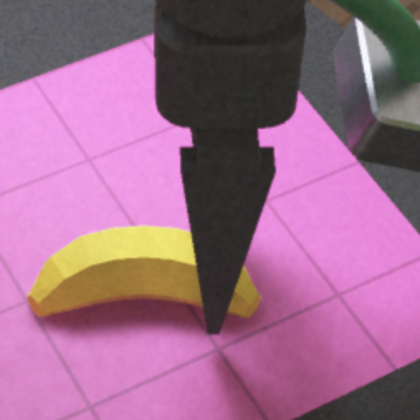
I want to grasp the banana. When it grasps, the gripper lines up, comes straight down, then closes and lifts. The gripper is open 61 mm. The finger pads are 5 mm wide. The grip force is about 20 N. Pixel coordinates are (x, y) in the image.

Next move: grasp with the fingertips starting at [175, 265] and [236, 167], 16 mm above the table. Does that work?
No
